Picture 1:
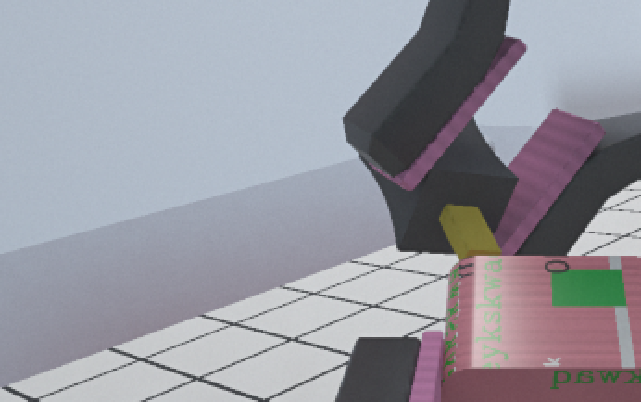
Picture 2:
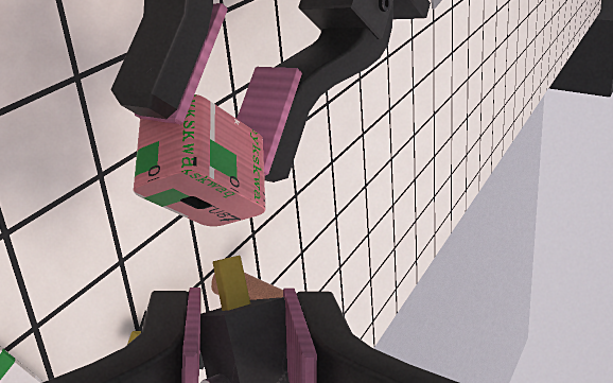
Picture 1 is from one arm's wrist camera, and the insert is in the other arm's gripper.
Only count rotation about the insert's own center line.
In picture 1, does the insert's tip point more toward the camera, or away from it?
Toward

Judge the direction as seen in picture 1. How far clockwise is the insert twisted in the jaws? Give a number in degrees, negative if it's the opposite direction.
-30

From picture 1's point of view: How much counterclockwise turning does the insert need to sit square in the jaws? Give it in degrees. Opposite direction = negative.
-30
